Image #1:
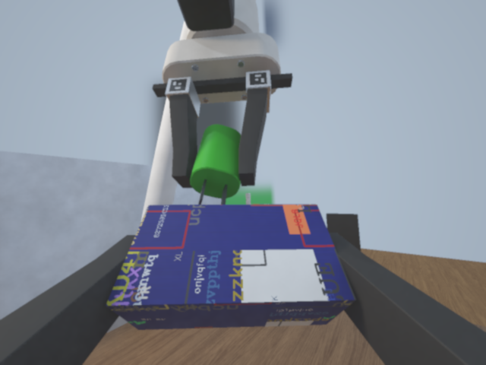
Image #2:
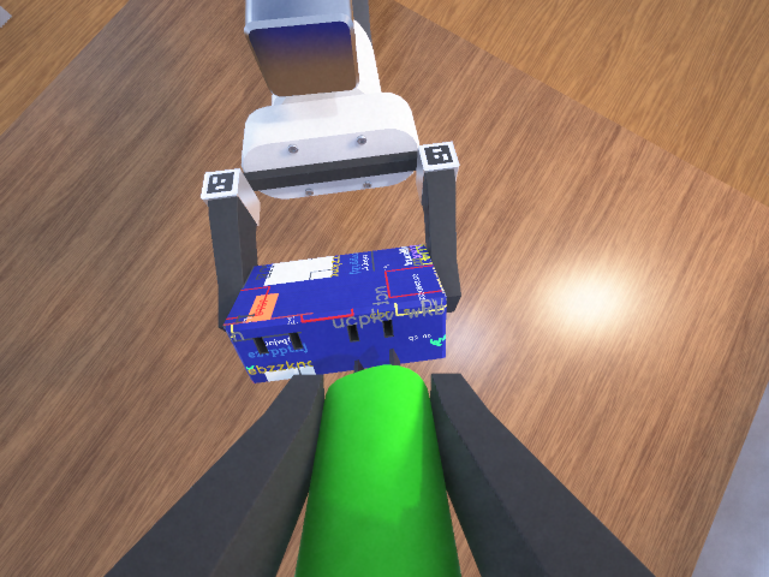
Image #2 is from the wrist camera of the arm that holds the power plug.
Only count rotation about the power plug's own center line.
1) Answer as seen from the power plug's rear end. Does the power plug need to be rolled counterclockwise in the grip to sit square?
no

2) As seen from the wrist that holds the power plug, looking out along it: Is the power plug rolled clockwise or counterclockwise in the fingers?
counterclockwise
